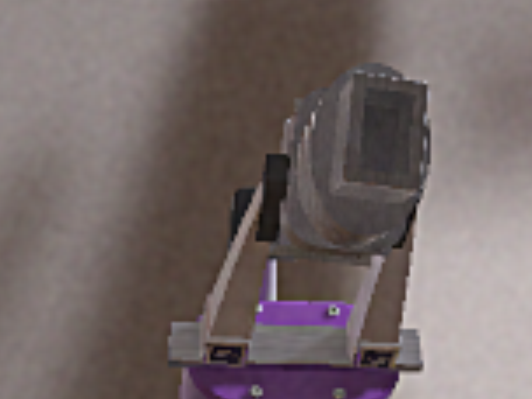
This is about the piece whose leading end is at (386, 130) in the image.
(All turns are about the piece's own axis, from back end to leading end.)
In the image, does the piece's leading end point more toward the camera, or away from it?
Toward

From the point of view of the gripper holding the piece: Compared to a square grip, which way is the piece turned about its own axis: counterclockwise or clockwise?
Counterclockwise

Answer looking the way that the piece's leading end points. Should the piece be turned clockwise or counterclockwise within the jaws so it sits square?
Clockwise
